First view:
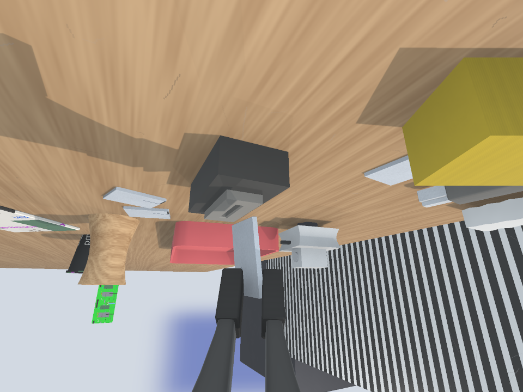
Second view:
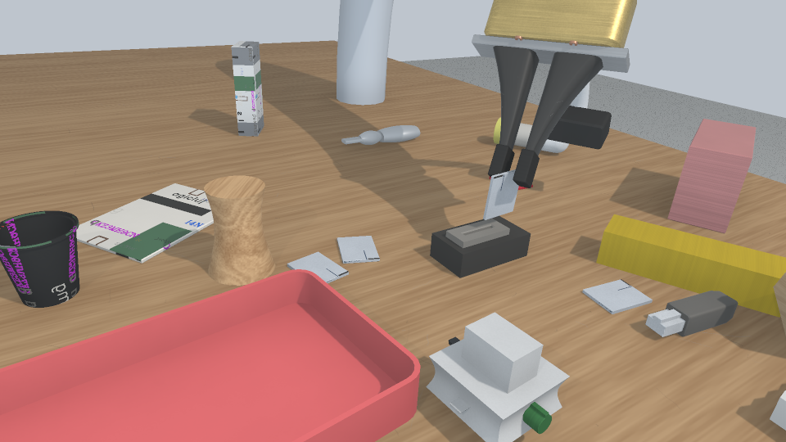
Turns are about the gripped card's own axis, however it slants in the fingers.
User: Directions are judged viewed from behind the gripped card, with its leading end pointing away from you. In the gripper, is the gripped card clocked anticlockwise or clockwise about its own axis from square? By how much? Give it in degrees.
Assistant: 27 degrees clockwise
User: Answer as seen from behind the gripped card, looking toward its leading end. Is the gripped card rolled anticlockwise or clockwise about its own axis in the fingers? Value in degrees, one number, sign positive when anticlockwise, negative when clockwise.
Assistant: -27
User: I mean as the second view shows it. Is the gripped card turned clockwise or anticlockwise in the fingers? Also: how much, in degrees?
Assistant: 27 degrees clockwise
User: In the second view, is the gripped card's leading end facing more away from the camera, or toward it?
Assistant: away
